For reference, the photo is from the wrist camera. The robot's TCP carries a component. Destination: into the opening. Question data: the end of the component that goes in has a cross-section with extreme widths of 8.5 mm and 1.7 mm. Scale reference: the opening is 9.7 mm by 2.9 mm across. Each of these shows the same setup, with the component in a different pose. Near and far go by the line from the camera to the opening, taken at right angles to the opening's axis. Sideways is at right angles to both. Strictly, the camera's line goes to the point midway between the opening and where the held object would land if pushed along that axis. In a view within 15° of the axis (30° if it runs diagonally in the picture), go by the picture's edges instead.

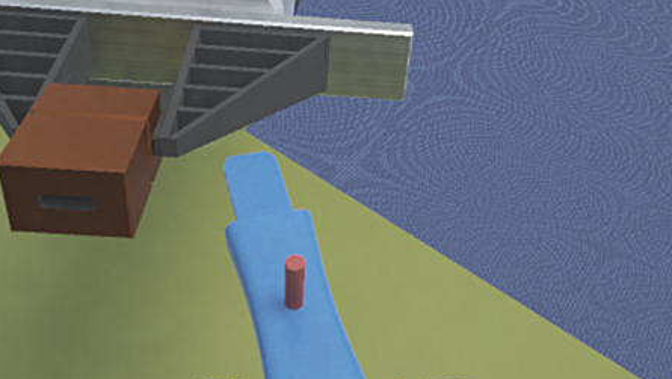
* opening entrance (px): (66, 202)
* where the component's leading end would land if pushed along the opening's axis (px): (249, 145)
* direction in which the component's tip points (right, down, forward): [-0.29, -0.72, 0.63]
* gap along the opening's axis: 3.6 mm

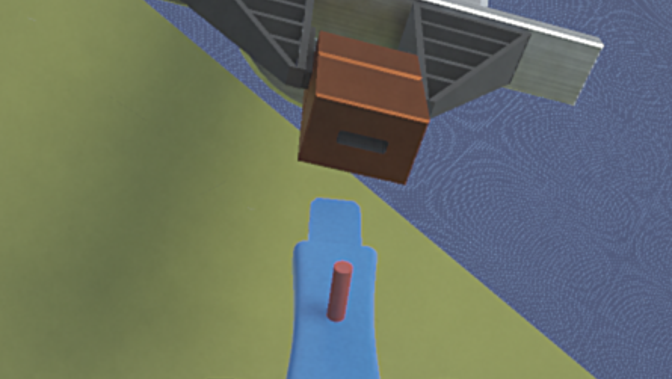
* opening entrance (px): (362, 142)
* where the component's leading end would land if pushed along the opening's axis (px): (335, 155)
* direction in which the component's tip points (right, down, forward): [-0.02, -0.57, 0.82]
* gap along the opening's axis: 15.5 mm

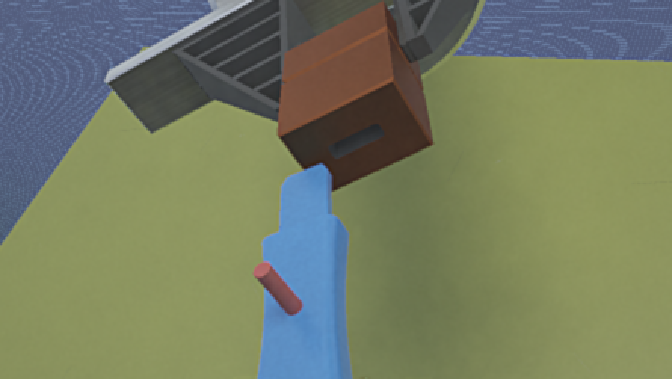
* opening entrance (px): (356, 141)
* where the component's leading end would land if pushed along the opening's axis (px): (306, 167)
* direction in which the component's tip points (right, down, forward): [-0.04, -0.68, 0.74]
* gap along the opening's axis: 1.7 mm

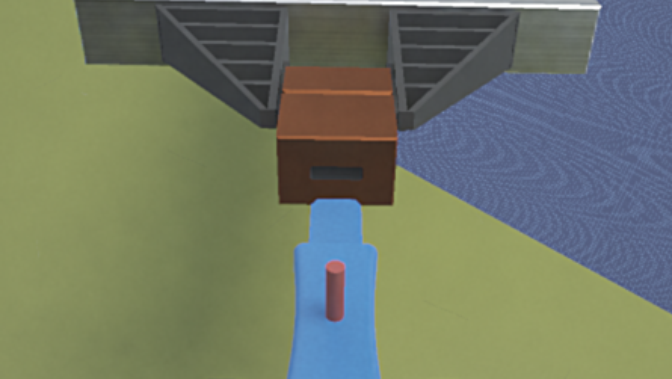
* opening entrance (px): (336, 173)
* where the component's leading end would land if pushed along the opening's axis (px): (336, 173)
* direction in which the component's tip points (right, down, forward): [-0.02, -0.57, 0.82]
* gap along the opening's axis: 9.4 mm

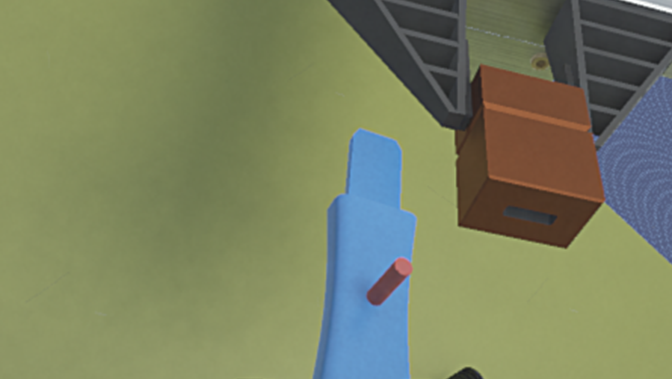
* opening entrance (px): (529, 215)
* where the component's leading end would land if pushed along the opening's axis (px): (376, 135)
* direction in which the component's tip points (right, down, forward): [0.06, -0.79, 0.61]
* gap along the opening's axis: 0.2 mm

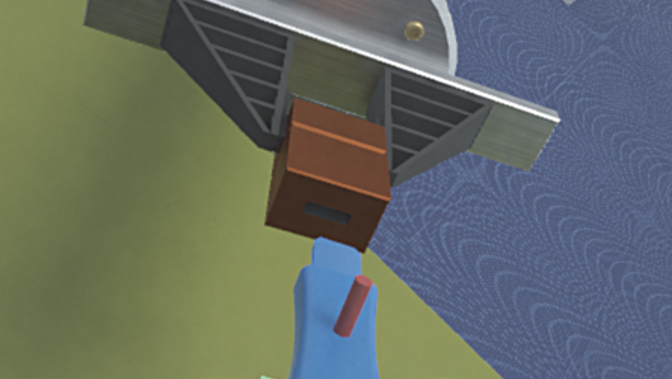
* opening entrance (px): (327, 213)
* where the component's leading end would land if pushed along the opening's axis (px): (337, 191)
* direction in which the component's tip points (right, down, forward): [-0.02, -0.41, 0.91]
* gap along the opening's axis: 17.2 mm

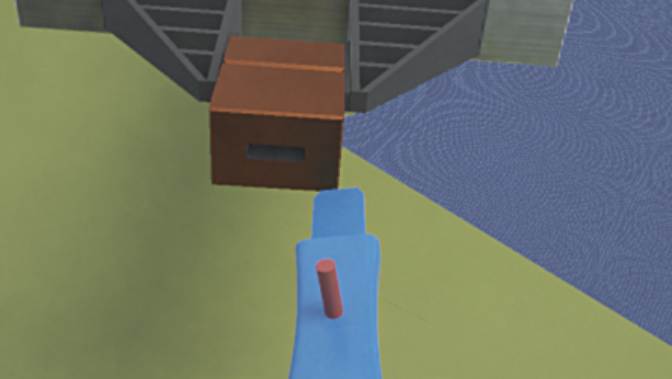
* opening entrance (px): (275, 152)
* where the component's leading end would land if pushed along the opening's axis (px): (339, 191)
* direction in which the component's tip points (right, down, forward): [-0.01, -0.61, 0.79]
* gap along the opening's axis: 0.2 mm

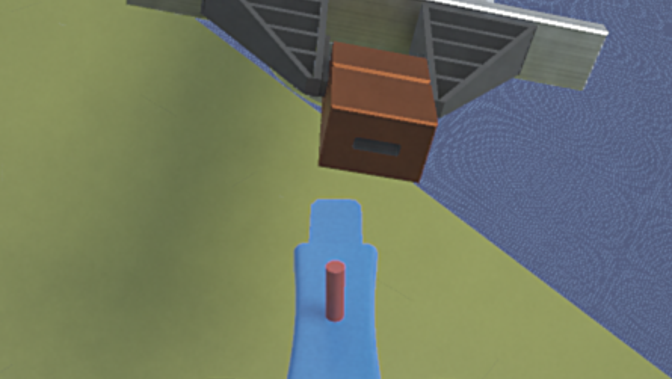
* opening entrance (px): (376, 146)
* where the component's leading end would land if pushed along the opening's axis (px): (337, 127)
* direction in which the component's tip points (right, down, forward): [-0.02, -0.57, 0.82]
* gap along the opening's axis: 25.1 mm
